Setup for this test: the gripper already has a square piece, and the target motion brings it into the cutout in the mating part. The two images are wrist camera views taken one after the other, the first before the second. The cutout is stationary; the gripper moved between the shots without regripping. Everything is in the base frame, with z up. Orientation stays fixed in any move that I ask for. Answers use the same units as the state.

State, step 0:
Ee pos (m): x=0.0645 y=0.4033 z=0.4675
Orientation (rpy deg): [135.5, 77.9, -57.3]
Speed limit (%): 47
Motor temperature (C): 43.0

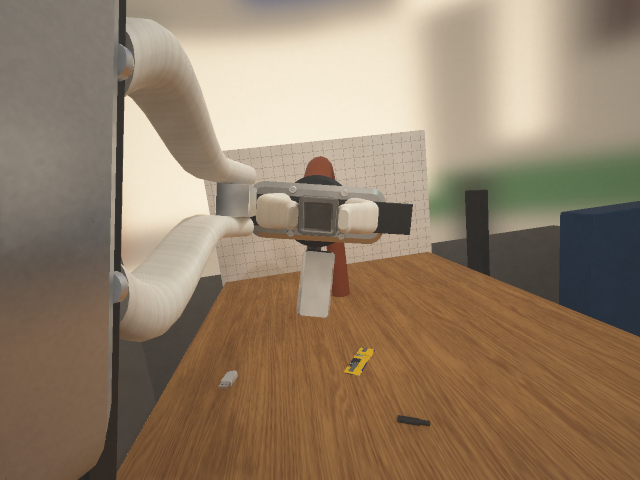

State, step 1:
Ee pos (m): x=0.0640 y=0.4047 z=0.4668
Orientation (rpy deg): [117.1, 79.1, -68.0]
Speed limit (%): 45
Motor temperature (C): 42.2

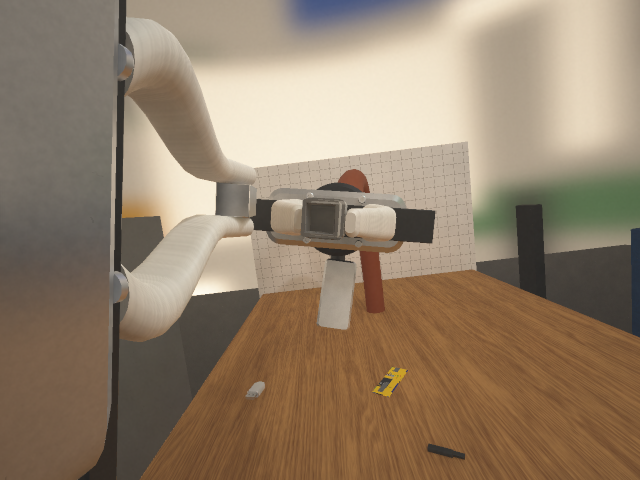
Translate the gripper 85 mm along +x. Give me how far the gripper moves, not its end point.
x=0.0850 y=0.0000 z=0.0000
